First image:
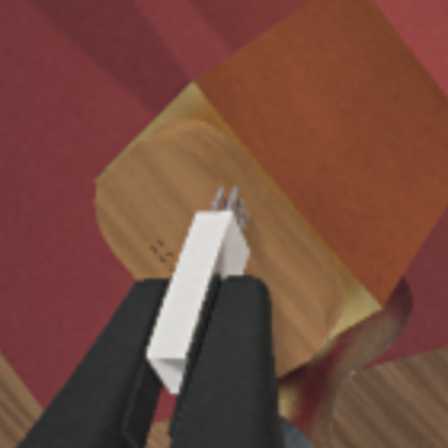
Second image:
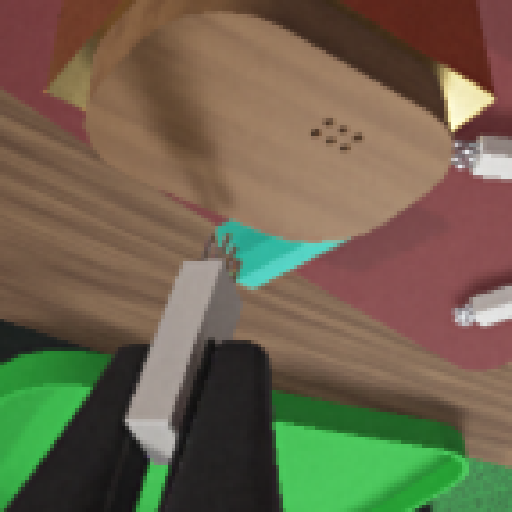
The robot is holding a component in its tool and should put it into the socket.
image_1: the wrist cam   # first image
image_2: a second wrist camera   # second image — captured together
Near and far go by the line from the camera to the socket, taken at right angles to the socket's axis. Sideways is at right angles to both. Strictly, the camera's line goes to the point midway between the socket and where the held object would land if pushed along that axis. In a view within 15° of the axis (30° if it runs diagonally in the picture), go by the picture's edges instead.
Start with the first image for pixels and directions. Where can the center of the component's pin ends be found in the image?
(234, 201)
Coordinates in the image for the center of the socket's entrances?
(165, 257)
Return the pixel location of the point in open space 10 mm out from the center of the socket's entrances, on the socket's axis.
(135, 288)
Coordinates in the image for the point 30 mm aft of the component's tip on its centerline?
(184, 353)
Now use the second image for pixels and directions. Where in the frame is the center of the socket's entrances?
(337, 135)
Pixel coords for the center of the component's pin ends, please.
(226, 248)
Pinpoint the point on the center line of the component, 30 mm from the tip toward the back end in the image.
(168, 419)
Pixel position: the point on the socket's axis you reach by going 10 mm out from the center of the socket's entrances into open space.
(342, 198)
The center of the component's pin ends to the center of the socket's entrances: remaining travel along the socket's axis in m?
0.0032 m
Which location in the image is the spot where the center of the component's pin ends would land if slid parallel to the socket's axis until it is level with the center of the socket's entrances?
(225, 229)
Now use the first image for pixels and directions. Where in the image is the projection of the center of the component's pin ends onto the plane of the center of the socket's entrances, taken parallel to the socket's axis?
(243, 191)
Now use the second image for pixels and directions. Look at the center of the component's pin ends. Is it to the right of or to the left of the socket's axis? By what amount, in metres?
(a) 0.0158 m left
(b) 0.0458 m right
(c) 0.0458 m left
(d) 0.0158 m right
a
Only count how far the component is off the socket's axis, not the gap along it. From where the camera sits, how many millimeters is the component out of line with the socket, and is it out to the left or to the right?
15.8 mm, to the left
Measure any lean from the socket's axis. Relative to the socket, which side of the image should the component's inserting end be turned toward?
Left
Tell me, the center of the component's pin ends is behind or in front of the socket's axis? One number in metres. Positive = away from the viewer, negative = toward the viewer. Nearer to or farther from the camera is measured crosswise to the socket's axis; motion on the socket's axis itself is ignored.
+0.0198
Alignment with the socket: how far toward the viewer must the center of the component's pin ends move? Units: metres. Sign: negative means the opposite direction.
+0.0198
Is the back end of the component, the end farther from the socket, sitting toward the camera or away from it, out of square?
Toward the camera
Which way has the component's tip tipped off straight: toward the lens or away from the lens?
Away from the lens, by 12°.
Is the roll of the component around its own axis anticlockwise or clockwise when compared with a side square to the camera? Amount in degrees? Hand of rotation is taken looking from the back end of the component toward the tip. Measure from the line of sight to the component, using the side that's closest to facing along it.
Hard to tell from this view: somewhere between 22° anticlockwise and 50° anticlockwise. A closer look or another angle would help.
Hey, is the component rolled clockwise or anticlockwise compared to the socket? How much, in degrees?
Hard to tell from this view: somewhere between 49° clockwise and 21° clockwise. I'd look again from closer, or from another side.
